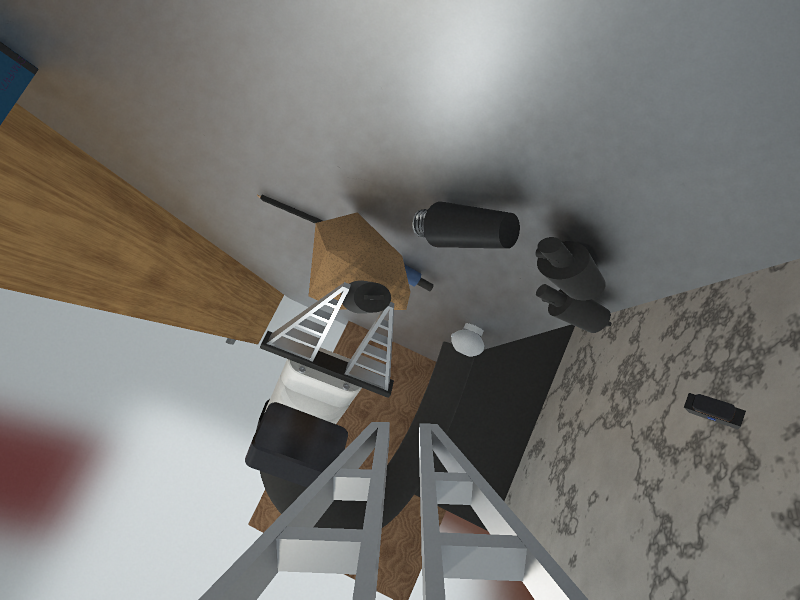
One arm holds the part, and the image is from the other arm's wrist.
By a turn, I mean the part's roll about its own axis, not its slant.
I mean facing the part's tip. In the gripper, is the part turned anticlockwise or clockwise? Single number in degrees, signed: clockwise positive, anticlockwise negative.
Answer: -22
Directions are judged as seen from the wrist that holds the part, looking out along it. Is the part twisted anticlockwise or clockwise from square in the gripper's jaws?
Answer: Clockwise
